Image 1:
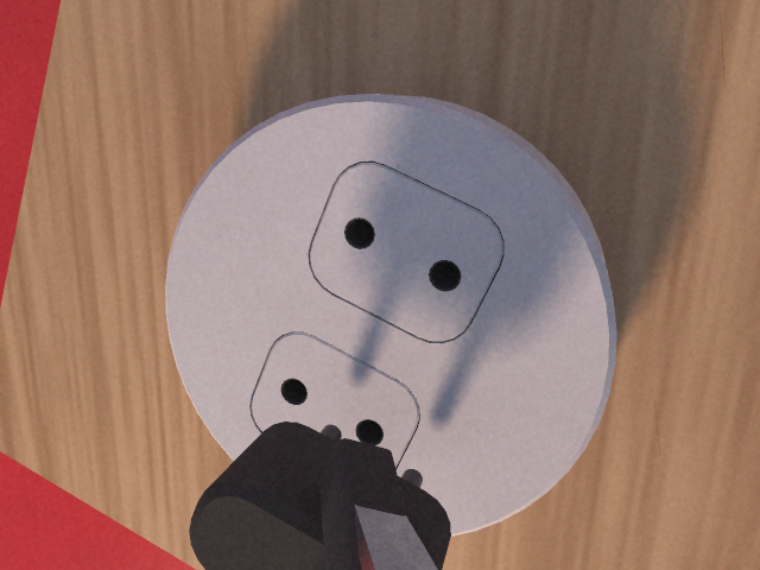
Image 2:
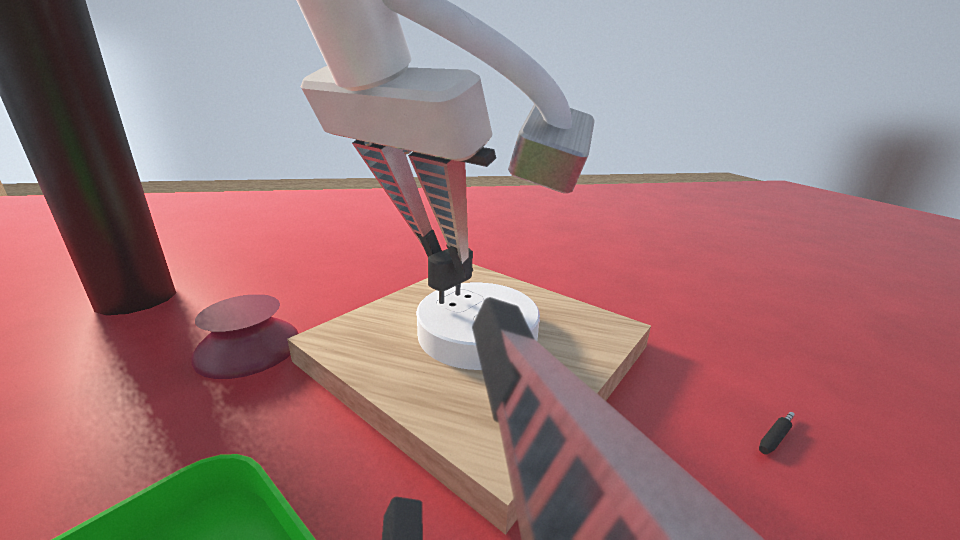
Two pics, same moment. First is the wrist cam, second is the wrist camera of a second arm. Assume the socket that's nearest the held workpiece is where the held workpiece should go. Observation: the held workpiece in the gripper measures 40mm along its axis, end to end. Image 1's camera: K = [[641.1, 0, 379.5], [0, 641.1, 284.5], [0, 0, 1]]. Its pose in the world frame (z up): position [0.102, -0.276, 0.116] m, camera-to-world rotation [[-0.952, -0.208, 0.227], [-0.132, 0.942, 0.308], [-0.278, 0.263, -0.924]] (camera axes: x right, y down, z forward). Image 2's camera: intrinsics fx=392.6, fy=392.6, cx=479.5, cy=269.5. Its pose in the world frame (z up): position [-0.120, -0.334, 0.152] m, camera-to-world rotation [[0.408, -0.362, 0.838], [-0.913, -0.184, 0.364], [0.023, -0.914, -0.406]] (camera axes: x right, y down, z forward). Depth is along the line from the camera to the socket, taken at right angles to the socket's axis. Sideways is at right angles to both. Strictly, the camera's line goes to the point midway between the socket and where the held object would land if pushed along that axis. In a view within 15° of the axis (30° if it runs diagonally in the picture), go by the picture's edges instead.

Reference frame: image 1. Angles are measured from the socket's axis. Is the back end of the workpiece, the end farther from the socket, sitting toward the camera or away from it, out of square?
Toward the camera
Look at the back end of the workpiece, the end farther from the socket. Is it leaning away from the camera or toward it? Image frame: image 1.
Toward it
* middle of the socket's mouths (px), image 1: (331,412)
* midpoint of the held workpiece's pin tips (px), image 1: (372,455)
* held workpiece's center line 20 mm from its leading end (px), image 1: (341,508)
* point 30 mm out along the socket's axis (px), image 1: (272,487)
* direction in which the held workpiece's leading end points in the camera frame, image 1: [0.26, -0.23, 0.94]
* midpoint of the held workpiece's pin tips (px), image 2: (449,298)
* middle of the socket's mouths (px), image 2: (460,300)
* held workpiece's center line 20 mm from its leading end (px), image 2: (450,276)
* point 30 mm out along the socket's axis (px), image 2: (460,267)
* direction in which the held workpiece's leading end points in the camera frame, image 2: [-0.06, 0.90, 0.43]
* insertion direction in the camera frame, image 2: [-0.02, 0.91, 0.41]
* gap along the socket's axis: 6.2 mm
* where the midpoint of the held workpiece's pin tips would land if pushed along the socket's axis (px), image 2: (449,305)
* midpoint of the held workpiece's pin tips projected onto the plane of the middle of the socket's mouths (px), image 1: (380,440)
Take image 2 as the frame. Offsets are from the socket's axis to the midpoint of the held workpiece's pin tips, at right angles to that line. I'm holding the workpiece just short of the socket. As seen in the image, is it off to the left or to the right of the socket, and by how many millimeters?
To the left, 8.7 mm
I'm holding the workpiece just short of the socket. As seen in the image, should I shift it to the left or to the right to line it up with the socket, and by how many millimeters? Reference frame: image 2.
To the right, 8.7 mm
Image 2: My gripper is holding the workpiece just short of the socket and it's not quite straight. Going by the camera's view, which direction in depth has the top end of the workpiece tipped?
Toward the camera
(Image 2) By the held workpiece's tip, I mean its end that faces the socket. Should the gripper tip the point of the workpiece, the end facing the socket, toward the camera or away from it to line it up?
Toward the camera
